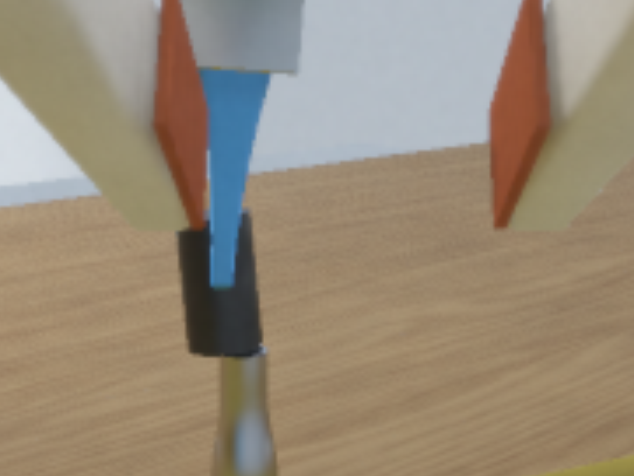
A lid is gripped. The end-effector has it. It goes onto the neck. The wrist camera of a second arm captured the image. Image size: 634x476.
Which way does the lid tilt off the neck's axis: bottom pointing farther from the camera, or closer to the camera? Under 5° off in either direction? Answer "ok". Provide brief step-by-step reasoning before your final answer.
If it were straight, the lid would be seen about 73° from end-on
It's seen about 75° from end-on
Its top leans 75 - 73 = 2° farther from the camera, so its bottom points closer to the camera
=> ok
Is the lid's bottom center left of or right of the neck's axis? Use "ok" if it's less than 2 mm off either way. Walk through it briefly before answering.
Bottom at [225, 346], neck at [243, 349]
Gap along the axis ≈ 1.0 mm
Pushed straight on, it lands at [225, 350]
Its miss has a component of 17.5 px left
Scale that way ≈ 4.31 px/mm
Offset = 17.5 / 4.31 = 4.1 mm
=> left
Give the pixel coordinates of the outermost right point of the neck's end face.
[267, 349]
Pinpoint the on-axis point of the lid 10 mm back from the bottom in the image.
[221, 304]
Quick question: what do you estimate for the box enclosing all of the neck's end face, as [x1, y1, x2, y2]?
[218, 342, 267, 357]
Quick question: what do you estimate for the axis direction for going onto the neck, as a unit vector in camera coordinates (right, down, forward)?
[0.00, 0.99, 0.15]
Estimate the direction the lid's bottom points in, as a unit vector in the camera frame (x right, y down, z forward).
[0.08, 0.99, 0.12]
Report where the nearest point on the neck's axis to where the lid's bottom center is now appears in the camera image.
[243, 345]
